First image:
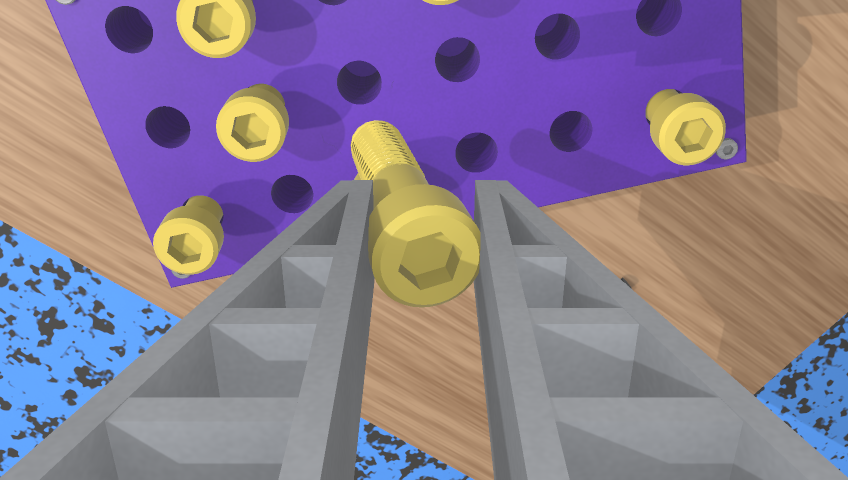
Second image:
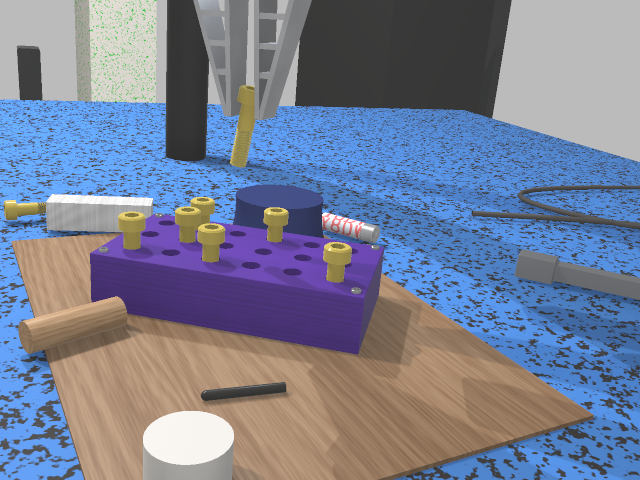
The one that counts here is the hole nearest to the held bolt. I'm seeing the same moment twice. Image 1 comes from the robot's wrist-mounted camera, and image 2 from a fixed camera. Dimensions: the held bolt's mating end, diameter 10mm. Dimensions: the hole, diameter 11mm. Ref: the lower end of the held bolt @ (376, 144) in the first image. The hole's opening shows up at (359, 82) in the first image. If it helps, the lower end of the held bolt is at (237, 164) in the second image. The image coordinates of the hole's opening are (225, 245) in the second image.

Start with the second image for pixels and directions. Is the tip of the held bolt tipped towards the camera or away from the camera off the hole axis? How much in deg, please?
5° away
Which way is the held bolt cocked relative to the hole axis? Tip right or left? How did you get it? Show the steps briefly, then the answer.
Tip at (237, 164)
30 mm back along its center line: (247, 115)
If it were straight, that would be at (240, 113)
The difference has a component of 7.6 px right
At about 1.76 px/mm, that's 7.6 / 1.76 = 4.3 mm
Its tail end leans asin(4.3 / 30) = 8° that way, so its tip points left
Answer: Left
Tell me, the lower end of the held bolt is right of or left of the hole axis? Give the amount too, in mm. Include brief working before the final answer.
Tip at (237, 164), hole at (225, 245)
Gap along the axis ≈ 51.3 mm
Pushed straight in, it lands at (234, 246)
Its miss has a component of 9.2 px right
Scale that way ≈ 1.64 px/mm
Offset = 9.2 / 1.64 = 5.6 mm
Answer: 5.6 mm right
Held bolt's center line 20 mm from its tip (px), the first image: (395, 186)
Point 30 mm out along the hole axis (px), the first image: (354, 121)
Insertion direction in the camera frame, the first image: [-0.04, -0.45, 0.89]
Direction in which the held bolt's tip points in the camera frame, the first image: [-0.21, -0.45, 0.87]
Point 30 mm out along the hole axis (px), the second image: (226, 198)
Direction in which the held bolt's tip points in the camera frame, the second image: [-0.24, 0.89, 0.39]
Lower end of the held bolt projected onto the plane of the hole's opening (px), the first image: (379, 72)
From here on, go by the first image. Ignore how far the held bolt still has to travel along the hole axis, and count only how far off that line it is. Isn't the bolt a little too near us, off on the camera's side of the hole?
Yes
